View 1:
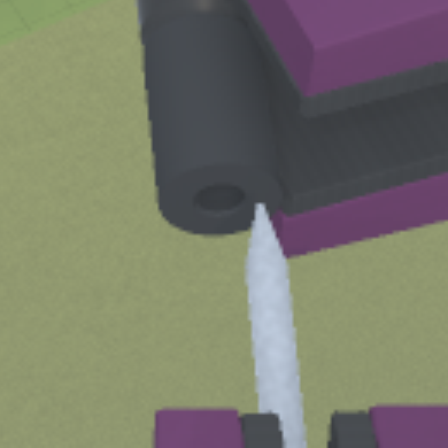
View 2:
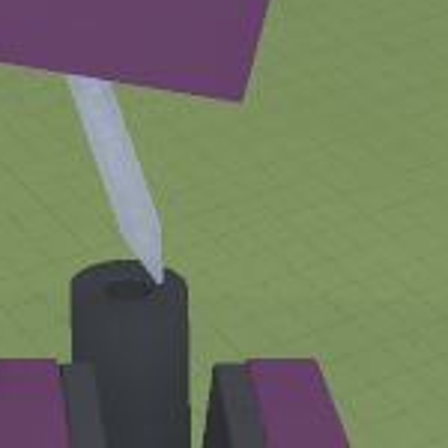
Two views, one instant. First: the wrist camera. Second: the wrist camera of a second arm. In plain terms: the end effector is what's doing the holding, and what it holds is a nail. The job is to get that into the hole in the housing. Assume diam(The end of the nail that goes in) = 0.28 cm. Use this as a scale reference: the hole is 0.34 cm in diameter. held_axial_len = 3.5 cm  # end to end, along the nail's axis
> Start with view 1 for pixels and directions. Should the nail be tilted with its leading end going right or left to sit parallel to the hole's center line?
Left

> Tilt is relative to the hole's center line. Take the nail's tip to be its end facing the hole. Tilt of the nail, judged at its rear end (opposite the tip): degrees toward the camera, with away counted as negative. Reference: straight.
-17°

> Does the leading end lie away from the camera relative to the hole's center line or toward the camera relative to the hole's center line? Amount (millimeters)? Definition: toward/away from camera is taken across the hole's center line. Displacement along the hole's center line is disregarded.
Toward, 1.5 mm

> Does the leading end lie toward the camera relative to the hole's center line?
Yes
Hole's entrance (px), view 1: (220, 200)
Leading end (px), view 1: (260, 203)
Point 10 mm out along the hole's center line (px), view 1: (236, 327)
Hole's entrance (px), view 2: (128, 287)
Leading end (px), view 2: (159, 281)
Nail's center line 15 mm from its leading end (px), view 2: (96, 101)
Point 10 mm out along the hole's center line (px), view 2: (125, 162)
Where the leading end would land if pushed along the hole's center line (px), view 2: (160, 302)
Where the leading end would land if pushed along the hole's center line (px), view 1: (257, 184)

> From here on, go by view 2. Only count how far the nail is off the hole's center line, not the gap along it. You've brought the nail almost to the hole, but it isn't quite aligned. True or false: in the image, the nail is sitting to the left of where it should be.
False
